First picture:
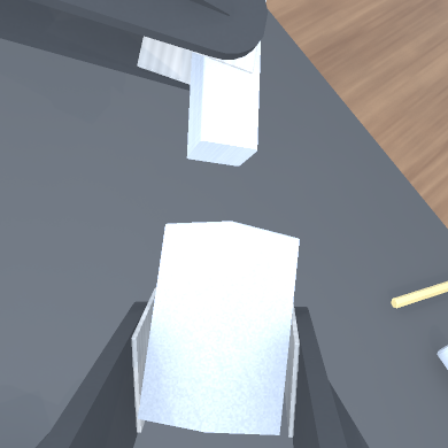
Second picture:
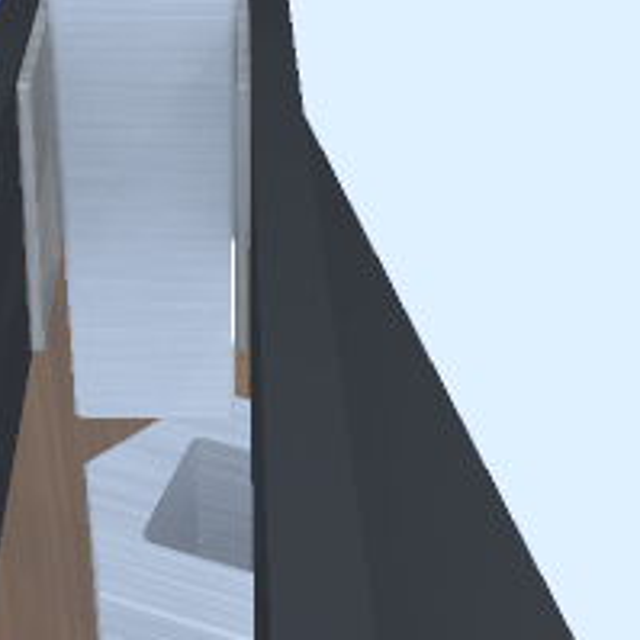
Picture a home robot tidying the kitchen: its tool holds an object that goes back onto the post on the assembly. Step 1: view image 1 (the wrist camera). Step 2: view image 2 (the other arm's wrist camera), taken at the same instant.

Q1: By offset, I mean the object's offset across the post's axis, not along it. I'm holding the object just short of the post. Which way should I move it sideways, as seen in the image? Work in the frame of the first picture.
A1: Left.
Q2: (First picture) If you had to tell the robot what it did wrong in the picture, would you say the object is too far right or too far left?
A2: I'd say it's too far right.
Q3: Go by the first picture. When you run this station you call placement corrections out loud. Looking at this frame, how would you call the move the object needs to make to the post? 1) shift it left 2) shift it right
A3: 1
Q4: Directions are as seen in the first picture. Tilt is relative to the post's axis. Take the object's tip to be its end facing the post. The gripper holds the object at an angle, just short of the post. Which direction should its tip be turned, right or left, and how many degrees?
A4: Left, 5 degrees
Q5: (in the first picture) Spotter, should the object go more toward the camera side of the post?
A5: No
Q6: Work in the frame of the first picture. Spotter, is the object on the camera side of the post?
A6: Yes
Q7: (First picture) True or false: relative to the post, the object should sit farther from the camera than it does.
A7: True
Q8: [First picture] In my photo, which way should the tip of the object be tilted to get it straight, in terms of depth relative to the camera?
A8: Toward the camera
